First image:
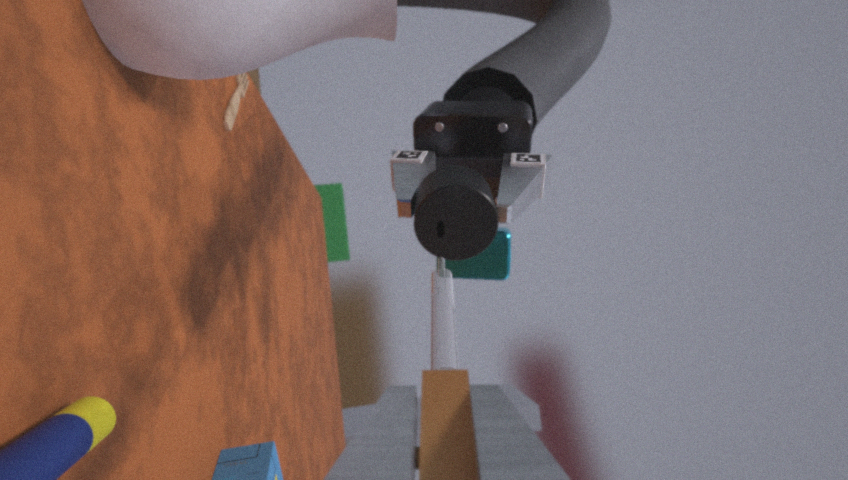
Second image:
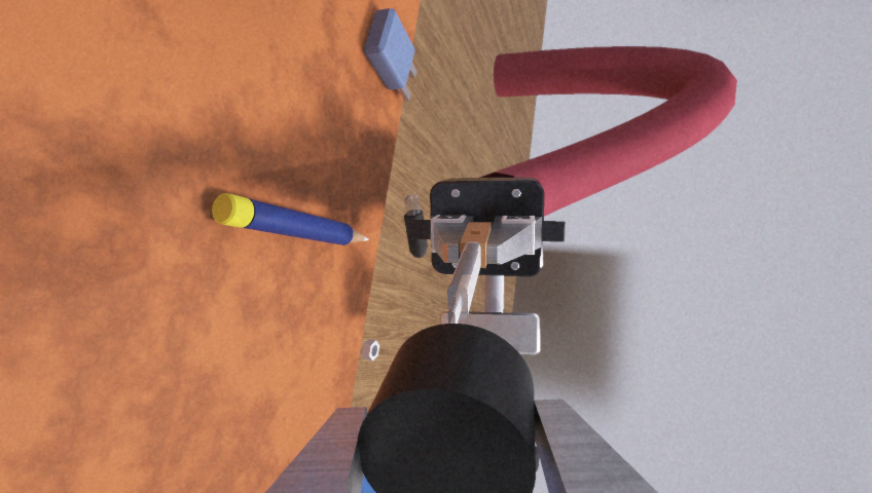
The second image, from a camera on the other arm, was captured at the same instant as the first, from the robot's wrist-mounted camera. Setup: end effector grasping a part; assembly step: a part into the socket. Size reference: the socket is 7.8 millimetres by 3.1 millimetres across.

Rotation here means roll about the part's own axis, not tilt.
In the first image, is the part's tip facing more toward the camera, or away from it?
Away

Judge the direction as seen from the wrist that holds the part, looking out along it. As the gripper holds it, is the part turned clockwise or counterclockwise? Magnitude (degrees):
0.0 degrees

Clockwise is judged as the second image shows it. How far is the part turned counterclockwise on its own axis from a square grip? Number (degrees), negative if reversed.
0.0

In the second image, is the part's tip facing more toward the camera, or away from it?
Toward
